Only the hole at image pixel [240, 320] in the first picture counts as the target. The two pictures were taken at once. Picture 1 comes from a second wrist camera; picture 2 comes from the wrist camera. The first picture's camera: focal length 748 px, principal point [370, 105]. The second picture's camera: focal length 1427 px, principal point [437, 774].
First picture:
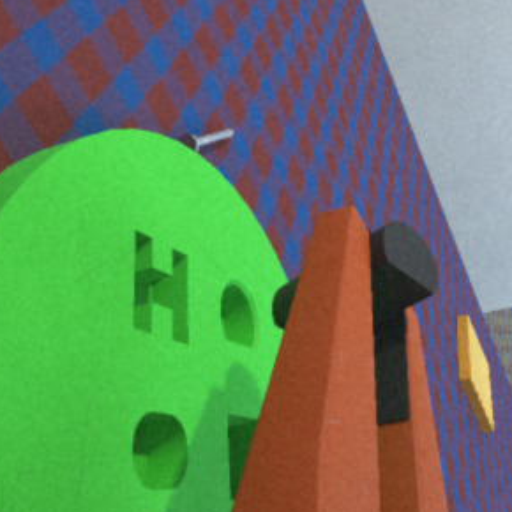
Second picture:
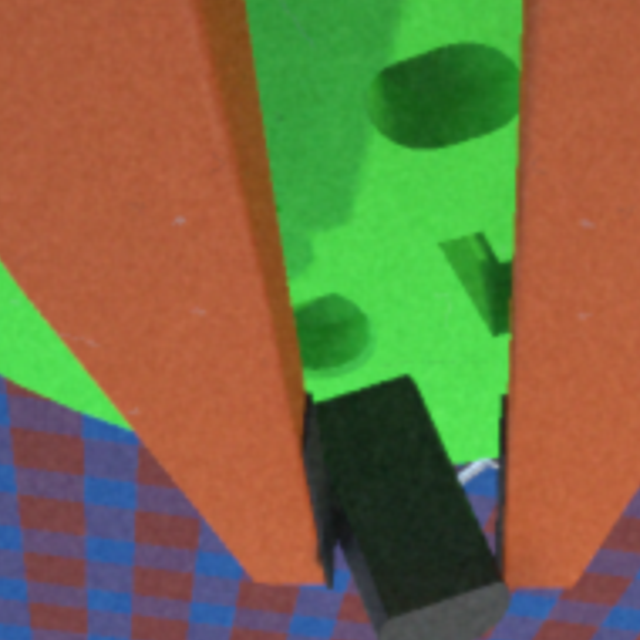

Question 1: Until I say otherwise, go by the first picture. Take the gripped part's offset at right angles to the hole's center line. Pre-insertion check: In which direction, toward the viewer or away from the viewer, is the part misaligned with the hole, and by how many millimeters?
Toward the viewer, 12.7 mm

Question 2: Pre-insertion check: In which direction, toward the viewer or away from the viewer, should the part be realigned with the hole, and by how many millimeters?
Away from the viewer, 12.7 mm

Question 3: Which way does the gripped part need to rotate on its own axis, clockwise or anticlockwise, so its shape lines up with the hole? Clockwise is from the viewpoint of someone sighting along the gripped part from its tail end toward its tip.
Anticlockwise

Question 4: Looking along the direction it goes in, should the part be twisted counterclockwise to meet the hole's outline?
Yes.

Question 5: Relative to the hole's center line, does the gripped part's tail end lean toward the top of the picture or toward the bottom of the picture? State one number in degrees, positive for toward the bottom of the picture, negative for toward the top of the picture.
-12

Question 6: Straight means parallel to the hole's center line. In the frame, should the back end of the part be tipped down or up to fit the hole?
down

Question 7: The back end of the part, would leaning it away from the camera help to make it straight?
Yes

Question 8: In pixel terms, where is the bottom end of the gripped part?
[300, 320]

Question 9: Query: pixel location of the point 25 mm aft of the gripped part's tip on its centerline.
[392, 268]

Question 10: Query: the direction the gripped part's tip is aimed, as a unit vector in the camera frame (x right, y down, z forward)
[-0.74, 0.51, 0.44]

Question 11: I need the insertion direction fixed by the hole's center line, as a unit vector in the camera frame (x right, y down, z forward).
[-0.94, 0.27, 0.22]

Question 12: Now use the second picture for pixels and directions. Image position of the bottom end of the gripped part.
[357, 413]

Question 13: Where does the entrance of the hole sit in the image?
[306, 335]

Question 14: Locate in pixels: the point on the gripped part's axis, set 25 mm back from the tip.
[431, 586]

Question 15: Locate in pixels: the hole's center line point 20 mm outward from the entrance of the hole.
[296, 466]

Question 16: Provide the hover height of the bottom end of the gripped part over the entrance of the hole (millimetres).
19.2 mm

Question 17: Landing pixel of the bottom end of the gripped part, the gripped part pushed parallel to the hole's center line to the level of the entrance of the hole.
[365, 282]

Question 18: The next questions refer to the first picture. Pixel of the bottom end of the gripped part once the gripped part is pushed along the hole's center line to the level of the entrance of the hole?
[216, 339]
